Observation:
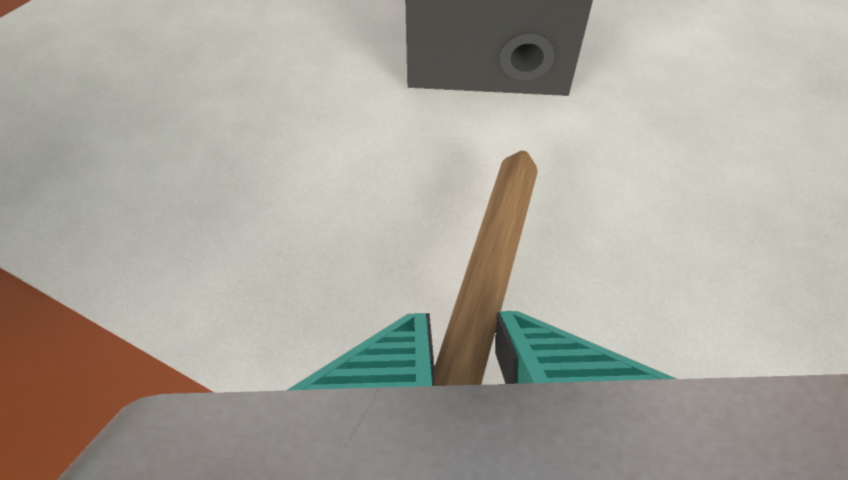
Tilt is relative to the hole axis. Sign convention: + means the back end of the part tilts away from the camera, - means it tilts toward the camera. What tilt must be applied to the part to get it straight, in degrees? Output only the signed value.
+4

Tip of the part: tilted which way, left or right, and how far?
12° to the right

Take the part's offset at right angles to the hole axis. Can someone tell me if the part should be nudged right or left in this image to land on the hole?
It should be nudged right.

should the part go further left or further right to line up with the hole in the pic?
further right

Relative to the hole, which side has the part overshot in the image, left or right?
Left

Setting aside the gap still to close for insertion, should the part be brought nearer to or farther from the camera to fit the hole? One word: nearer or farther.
nearer

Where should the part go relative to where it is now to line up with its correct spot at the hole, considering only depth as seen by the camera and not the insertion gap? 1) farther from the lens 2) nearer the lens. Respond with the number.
2

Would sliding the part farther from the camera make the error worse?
Yes
